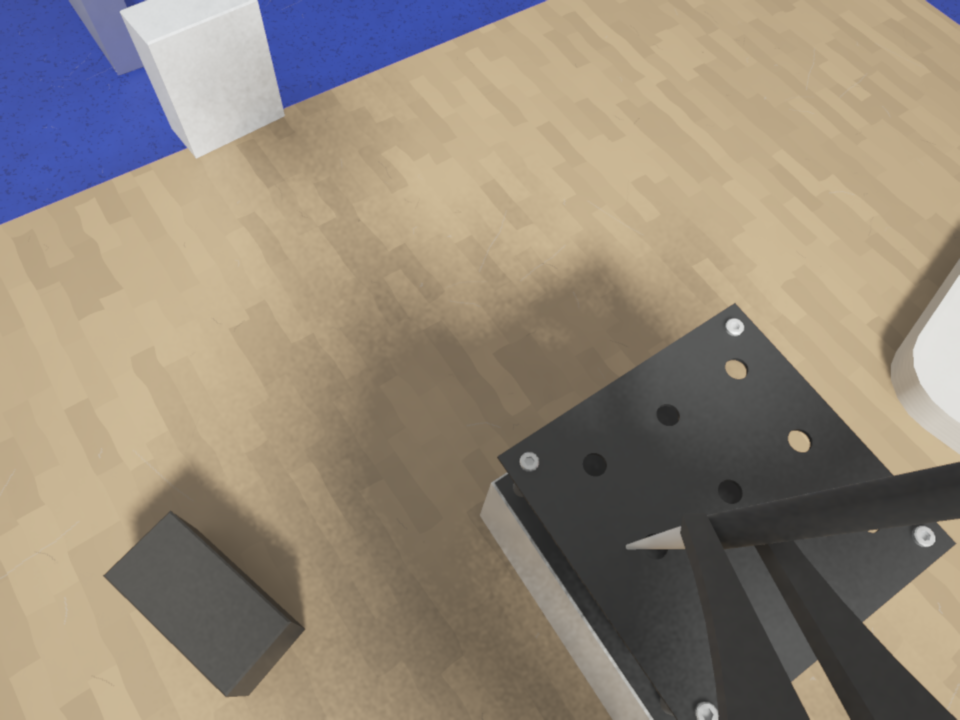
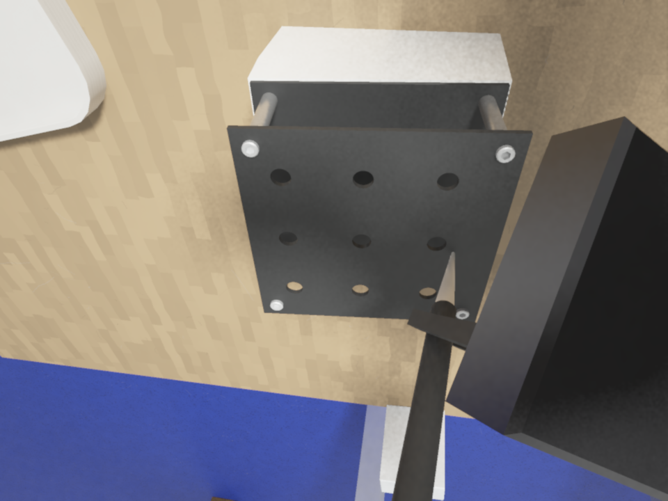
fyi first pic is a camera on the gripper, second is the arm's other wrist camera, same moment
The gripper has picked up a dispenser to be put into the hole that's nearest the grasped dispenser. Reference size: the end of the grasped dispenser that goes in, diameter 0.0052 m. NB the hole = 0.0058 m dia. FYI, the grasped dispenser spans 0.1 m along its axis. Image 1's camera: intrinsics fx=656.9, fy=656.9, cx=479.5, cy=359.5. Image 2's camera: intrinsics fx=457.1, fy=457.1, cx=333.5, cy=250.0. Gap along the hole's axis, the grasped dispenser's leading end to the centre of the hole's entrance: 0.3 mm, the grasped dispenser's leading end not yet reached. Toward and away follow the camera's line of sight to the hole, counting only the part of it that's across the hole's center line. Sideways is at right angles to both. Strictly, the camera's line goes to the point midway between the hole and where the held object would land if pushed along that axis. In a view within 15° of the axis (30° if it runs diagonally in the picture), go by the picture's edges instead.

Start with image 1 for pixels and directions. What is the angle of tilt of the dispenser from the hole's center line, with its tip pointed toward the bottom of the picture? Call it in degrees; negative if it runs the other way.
-10

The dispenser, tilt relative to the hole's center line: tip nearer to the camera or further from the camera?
Nearer

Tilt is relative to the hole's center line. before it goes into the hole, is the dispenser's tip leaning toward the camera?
yes

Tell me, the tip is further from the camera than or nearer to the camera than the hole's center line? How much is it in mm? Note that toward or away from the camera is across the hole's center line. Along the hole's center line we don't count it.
Nearer, 5.7 mm

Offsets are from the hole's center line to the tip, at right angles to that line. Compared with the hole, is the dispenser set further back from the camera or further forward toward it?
Further forward
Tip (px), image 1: (627, 546)
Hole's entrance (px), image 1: (655, 546)
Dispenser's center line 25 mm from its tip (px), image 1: (691, 536)
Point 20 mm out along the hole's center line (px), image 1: (680, 532)
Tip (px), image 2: (453, 253)
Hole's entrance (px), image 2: (436, 244)
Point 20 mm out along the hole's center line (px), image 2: (443, 293)
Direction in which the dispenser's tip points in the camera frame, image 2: [0.30, -0.51, 0.81]
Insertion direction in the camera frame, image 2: [0.08, -0.69, 0.72]
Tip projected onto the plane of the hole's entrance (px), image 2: (453, 252)
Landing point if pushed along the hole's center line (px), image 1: (627, 547)

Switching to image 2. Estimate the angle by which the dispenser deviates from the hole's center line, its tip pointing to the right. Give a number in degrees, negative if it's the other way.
10
